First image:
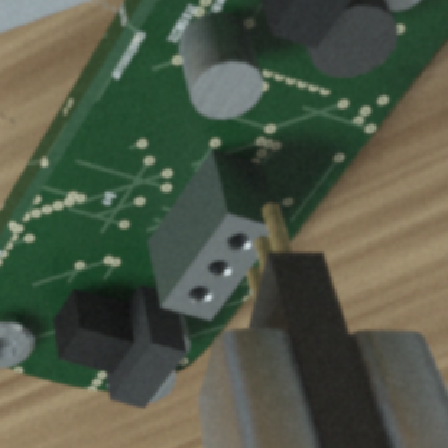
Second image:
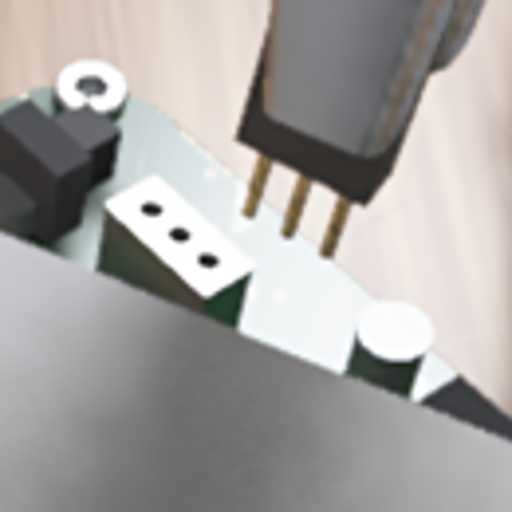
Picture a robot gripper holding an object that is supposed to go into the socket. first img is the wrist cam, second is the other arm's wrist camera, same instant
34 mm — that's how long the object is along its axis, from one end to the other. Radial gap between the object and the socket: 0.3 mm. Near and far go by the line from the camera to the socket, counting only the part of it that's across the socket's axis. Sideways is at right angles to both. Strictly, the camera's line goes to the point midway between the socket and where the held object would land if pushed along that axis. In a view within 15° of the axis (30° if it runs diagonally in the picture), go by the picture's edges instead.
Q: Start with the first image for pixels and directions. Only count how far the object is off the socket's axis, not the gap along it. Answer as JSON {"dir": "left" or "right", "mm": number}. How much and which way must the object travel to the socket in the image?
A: {"dir": "left", "mm": 4}
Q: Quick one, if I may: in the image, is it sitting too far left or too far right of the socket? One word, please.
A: right
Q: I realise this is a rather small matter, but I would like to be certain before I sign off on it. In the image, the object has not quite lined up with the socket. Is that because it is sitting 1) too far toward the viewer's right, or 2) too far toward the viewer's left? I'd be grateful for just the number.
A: 1
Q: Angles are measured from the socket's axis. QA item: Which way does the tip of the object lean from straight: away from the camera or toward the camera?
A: The tip leans 2.8° away from the camera.
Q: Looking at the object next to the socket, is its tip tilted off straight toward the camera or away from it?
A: Its tip is tilted off away from the camera.
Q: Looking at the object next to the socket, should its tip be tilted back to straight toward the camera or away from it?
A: Its tip should be tilted back toward the camera.
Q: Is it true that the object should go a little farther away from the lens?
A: Yes
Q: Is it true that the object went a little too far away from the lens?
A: No
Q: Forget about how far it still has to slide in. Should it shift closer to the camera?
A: No
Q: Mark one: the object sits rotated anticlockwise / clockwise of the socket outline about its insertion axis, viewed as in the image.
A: anticlockwise
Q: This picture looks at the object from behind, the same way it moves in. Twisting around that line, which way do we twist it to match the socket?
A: Clockwise.
